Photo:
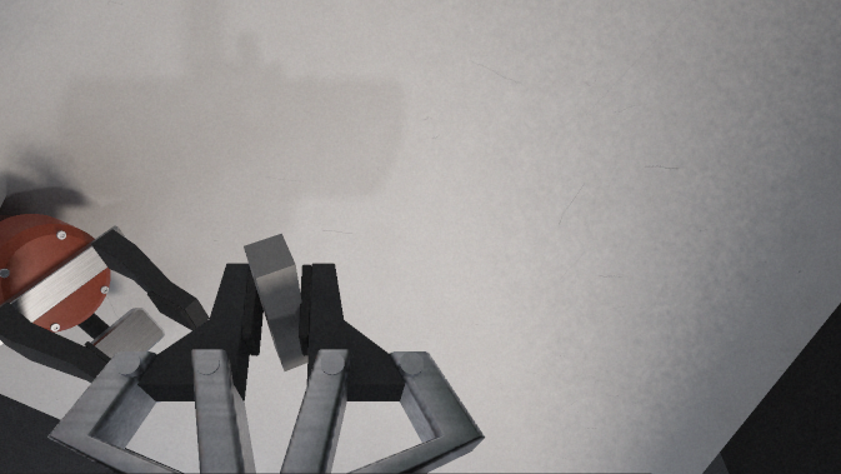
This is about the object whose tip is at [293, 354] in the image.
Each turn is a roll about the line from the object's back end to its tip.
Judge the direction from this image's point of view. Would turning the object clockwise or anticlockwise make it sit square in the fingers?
Clockwise
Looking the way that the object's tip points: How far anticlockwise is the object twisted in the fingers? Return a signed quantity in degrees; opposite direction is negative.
23
